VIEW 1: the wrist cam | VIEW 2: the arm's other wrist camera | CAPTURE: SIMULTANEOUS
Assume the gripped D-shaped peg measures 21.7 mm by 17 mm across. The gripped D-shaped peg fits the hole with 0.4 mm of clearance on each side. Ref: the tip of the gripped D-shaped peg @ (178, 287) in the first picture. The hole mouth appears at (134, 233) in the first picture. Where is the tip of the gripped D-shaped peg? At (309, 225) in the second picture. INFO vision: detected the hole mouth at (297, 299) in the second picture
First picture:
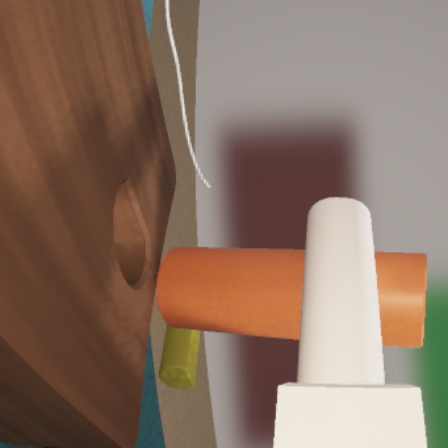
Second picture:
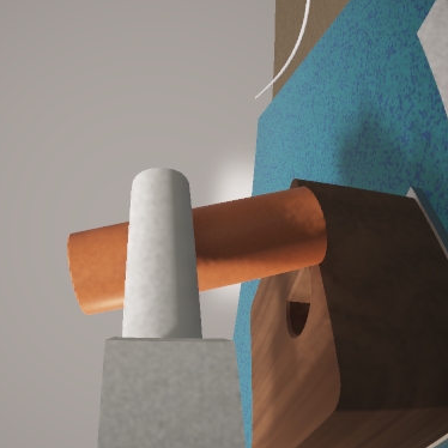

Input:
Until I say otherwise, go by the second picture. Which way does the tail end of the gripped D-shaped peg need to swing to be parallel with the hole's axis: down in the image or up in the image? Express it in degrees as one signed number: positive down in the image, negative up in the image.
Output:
-18.2
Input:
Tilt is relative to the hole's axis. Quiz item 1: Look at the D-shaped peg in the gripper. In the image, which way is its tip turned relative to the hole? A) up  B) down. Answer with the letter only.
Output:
A
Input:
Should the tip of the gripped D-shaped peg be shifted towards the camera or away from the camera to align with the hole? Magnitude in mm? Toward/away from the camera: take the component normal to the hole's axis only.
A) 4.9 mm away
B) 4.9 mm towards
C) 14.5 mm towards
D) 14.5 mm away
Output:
D
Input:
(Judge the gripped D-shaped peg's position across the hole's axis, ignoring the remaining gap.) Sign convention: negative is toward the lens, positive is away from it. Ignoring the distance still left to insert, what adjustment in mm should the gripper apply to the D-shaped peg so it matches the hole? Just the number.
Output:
14.5
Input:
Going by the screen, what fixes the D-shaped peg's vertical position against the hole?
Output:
Bring it lower
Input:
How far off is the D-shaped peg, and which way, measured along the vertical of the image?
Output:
21.8 mm toward the top
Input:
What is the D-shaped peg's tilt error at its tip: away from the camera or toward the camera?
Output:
The tip is off by 4.4° away from the camera.
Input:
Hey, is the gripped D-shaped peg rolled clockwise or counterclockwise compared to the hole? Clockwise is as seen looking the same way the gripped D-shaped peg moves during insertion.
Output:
clockwise
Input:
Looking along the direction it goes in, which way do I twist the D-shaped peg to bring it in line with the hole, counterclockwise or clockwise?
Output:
Twist it 4.1° counterclockwise.
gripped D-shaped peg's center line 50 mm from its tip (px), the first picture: (367, 297)
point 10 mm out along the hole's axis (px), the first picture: (177, 229)
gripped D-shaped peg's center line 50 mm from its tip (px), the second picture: (128, 263)
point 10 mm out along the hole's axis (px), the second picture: (267, 296)
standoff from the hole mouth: 3.5 mm
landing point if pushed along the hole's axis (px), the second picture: (321, 226)
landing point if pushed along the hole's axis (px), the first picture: (165, 287)
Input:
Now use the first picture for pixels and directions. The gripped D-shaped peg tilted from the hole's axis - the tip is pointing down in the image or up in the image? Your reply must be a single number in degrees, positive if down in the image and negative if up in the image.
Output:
-5.0
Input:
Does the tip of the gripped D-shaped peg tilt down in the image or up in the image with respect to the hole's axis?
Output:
up
